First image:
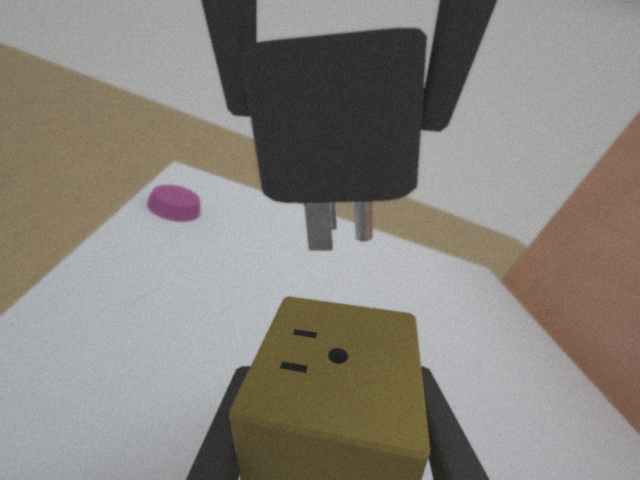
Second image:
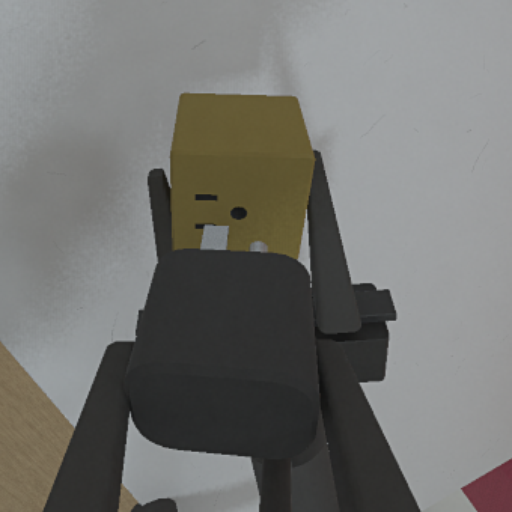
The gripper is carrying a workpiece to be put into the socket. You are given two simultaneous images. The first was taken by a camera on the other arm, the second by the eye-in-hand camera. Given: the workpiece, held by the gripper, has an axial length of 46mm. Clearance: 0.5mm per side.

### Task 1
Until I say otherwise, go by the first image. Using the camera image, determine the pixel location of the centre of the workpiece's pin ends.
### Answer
[342, 239]

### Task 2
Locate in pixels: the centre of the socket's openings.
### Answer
[317, 352]

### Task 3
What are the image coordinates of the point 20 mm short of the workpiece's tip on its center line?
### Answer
[339, 166]

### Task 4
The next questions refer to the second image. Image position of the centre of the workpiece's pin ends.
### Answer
[236, 245]

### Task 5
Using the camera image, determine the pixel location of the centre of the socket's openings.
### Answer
[221, 212]

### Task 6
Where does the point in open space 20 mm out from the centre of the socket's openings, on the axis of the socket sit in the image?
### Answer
[221, 256]

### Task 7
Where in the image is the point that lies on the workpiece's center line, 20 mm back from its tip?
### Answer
[230, 305]

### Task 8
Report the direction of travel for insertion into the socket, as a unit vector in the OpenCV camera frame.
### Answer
[0.02, -0.55, 0.84]

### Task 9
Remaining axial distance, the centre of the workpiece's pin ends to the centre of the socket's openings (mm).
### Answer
29 mm

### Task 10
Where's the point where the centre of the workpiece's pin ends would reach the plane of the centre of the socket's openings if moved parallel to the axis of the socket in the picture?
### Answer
[234, 180]

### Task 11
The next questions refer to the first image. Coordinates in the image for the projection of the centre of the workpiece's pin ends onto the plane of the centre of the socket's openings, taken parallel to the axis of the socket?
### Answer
[337, 321]

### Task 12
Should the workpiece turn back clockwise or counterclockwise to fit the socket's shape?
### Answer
clockwise

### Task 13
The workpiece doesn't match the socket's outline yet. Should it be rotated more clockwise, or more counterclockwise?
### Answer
It should be rotated more clockwise.

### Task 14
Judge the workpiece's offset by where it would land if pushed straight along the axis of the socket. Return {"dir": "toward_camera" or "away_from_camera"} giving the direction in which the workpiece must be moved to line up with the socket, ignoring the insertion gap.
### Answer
{"dir": "toward_camera"}

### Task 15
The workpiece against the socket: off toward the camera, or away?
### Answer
away

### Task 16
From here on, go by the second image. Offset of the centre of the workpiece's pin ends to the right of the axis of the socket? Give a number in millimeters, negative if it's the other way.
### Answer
4

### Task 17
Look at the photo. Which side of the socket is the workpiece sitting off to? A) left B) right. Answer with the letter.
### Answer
B
